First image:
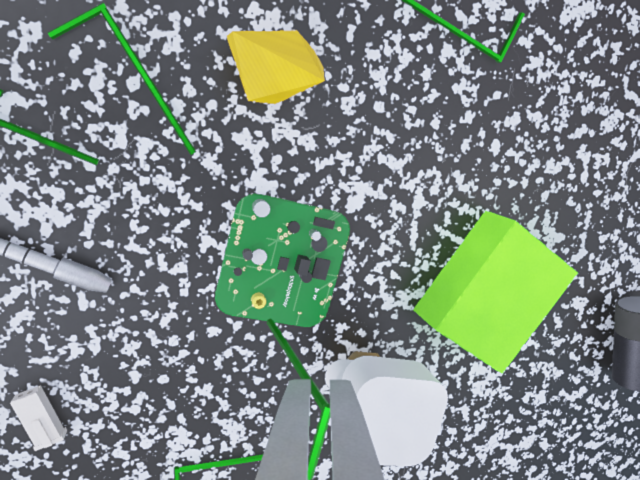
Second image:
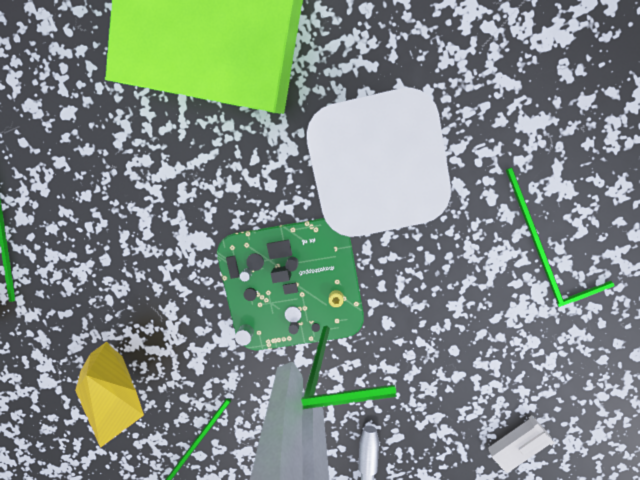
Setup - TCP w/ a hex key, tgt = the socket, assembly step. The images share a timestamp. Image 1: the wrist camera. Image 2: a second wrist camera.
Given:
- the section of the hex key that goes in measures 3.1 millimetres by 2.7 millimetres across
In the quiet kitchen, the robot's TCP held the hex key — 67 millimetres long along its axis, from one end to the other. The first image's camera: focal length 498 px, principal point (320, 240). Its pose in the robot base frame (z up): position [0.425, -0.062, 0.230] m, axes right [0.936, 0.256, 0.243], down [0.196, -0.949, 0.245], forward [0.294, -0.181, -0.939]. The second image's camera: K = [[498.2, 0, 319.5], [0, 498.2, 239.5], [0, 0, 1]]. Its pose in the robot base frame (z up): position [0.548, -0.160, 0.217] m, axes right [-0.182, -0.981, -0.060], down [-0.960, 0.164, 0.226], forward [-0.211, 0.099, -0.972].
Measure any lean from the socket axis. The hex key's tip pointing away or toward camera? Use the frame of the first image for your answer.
toward
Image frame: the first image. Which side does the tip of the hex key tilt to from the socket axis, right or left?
left
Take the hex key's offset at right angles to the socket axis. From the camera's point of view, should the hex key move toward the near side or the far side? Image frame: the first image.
Toward the far side.
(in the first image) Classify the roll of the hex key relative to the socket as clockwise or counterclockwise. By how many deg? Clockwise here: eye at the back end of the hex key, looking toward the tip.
Can't tell exactly from this view: probably between 24° clockwise and 11° counterclockwise. I'd look again from closer, or from another side.
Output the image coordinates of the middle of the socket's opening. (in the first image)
(259, 302)
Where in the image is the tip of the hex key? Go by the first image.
(269, 321)
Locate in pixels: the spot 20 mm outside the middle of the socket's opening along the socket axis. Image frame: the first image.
(265, 318)
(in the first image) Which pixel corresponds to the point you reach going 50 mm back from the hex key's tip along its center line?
(309, 383)
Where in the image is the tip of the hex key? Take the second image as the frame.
(326, 328)
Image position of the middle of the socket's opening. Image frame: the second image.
(336, 300)
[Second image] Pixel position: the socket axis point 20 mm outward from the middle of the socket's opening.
(334, 317)
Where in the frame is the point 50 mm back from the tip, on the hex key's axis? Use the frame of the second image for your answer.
(313, 378)
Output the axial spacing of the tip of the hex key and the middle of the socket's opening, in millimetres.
30.0 mm
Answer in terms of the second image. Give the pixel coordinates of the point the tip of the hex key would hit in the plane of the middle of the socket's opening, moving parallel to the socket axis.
(329, 302)
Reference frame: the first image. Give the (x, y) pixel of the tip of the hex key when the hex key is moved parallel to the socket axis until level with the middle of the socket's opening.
(260, 296)
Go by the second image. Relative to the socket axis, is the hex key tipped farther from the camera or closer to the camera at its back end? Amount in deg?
closer, 6°
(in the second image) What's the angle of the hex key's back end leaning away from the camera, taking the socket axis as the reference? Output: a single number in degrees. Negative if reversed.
-6
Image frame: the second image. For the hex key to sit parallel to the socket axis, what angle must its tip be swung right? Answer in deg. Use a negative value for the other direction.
-2
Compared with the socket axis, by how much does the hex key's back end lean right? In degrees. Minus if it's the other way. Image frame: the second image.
-2
